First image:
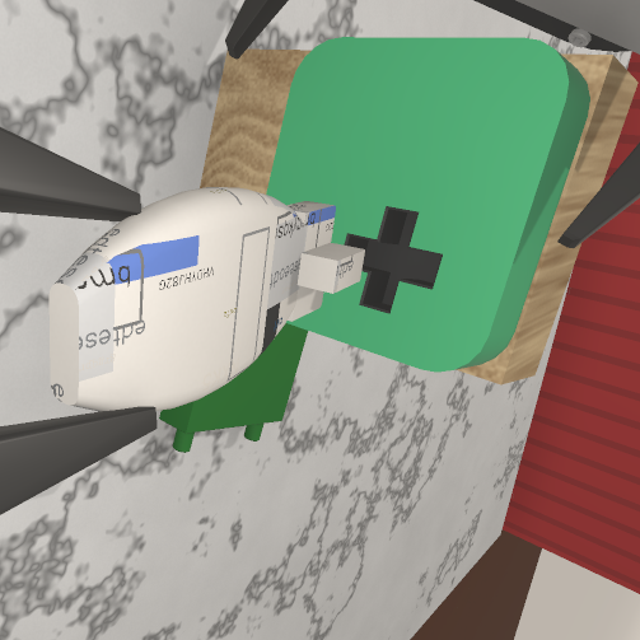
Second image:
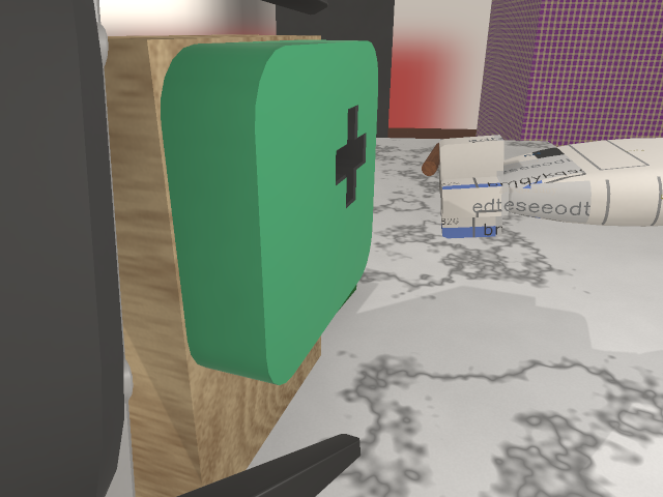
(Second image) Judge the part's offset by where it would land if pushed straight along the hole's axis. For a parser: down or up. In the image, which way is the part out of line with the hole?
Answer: down
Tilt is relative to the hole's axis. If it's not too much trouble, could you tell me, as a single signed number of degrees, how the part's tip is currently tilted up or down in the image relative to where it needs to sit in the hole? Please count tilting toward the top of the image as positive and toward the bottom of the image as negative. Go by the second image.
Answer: -9°
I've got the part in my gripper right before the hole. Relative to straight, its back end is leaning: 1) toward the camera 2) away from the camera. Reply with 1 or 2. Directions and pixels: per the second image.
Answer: 2
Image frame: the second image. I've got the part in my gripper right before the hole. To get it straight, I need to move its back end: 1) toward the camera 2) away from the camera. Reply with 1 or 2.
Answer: 1
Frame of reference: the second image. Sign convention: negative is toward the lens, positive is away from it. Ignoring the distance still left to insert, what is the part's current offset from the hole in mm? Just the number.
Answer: 2
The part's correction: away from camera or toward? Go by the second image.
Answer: Toward the camera.
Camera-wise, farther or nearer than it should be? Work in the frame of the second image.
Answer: Farther
